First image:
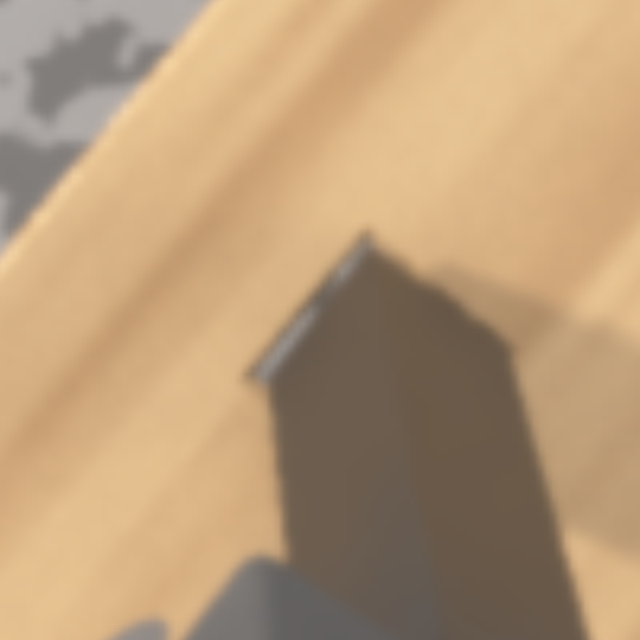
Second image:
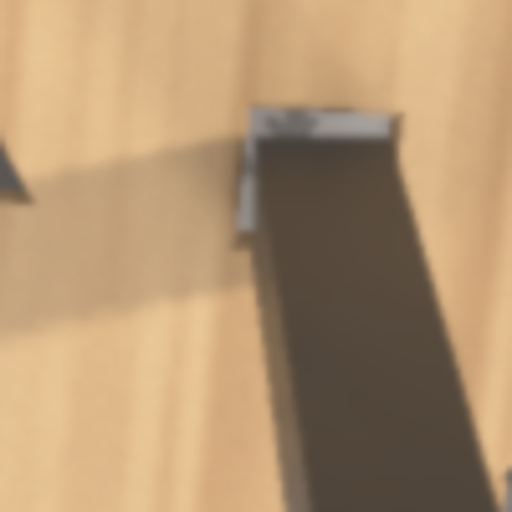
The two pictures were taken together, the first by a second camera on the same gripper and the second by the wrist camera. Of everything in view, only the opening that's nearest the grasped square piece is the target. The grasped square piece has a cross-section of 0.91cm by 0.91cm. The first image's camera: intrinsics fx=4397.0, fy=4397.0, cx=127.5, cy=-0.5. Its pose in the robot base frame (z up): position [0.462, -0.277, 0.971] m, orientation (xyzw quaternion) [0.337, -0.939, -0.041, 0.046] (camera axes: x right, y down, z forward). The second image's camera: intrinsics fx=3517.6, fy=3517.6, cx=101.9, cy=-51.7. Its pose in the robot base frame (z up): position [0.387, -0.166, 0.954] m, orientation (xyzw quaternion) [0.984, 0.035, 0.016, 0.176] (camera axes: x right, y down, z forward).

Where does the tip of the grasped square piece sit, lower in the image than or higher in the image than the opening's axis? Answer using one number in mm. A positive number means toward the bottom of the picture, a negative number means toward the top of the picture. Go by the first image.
-0.7

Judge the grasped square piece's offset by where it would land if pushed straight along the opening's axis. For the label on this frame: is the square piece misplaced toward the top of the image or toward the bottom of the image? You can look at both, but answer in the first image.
Top

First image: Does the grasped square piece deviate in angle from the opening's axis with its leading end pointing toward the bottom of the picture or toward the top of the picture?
up

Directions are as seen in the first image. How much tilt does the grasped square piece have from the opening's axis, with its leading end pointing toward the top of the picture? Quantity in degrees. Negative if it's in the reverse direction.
7

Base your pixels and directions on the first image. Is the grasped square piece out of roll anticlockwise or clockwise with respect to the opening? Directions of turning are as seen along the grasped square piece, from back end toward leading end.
anticlockwise

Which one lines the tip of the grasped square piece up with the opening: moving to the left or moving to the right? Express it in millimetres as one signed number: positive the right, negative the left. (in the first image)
-0.2

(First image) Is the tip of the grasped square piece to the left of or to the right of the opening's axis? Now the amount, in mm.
right, 0.2 mm

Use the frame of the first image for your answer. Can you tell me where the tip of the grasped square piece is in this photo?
(386, 359)

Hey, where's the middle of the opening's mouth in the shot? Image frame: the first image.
(379, 365)

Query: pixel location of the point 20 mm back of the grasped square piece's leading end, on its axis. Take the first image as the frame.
(410, 484)

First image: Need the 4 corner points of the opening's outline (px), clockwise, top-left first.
(368, 240), (505, 352), (390, 490), (252, 378)

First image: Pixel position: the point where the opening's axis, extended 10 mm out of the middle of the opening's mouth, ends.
(401, 402)

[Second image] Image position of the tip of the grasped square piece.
(321, 202)

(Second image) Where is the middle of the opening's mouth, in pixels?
(315, 181)

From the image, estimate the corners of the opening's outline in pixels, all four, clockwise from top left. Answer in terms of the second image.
(249, 110), (395, 118), (380, 251), (237, 242)

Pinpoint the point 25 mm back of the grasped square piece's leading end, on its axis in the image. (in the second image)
(347, 326)

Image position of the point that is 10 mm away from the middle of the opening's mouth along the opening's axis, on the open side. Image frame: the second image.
(327, 245)

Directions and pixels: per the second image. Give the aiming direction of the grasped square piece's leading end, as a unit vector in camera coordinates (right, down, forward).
[0.00, -0.22, 0.97]

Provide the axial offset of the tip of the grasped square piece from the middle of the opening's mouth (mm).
1.9 mm

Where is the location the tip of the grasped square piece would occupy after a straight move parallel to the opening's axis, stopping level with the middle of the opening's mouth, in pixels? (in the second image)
(319, 190)

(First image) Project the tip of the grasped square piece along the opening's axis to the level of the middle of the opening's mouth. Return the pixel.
(382, 352)
